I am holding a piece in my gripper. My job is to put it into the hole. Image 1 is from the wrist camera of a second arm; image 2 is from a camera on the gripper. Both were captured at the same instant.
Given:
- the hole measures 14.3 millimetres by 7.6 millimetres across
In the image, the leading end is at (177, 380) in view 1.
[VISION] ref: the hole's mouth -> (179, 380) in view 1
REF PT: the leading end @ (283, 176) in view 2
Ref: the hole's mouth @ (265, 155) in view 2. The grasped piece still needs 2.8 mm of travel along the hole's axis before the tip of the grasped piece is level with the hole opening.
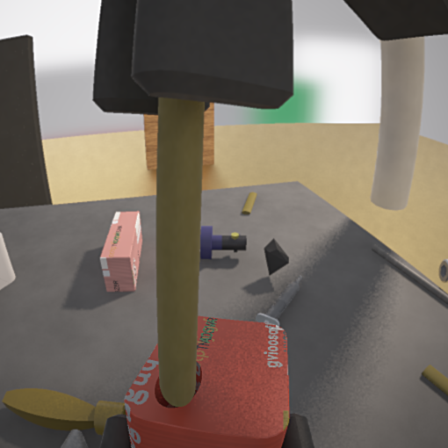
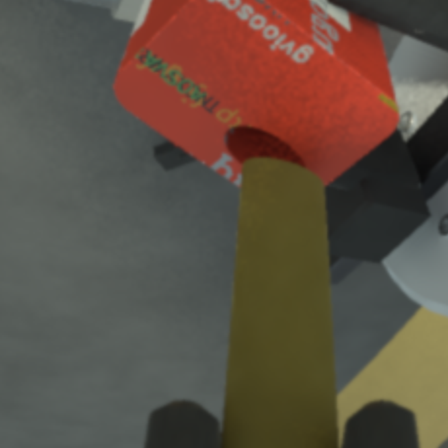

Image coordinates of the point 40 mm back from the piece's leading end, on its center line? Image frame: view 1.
(180, 120)
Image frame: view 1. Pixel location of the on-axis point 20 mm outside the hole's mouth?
(179, 279)
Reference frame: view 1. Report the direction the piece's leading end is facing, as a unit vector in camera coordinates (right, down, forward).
[-0.03, 0.99, 0.12]
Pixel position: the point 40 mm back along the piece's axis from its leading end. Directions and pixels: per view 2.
(281, 425)
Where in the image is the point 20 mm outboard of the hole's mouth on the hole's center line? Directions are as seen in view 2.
(262, 258)
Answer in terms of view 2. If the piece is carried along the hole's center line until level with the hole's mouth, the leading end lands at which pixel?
(283, 164)
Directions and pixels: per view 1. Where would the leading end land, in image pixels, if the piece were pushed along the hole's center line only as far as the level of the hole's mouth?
(177, 392)
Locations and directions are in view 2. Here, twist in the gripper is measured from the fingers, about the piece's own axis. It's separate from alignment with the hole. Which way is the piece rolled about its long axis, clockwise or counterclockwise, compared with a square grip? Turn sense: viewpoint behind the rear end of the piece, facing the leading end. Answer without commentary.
Clockwise
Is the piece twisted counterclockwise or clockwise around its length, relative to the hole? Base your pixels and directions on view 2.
Counterclockwise
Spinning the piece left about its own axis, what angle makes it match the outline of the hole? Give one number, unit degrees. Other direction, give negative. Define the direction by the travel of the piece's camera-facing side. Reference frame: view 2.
-18
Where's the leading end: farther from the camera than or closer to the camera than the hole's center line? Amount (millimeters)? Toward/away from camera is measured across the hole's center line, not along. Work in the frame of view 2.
Farther, 1.6 mm
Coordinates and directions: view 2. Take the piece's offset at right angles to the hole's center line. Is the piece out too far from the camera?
Yes
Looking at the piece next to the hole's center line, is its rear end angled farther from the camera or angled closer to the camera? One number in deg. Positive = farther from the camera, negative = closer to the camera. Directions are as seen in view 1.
0
